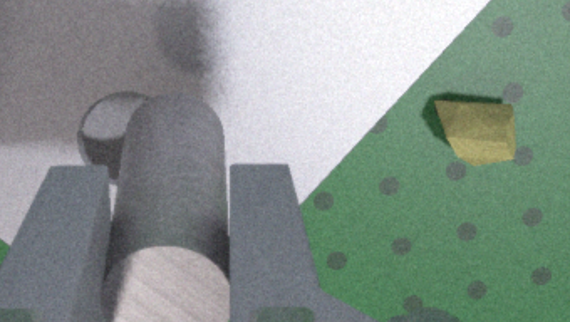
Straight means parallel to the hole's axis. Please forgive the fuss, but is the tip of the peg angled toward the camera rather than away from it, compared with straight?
Yes
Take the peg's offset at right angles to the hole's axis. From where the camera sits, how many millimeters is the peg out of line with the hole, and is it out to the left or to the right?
8.4 mm, to the right
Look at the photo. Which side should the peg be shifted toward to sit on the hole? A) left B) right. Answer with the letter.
A
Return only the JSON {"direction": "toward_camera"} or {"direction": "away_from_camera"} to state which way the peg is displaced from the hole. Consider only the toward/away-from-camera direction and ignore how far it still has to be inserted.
{"direction": "toward_camera"}
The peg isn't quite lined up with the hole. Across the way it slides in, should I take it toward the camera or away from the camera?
away
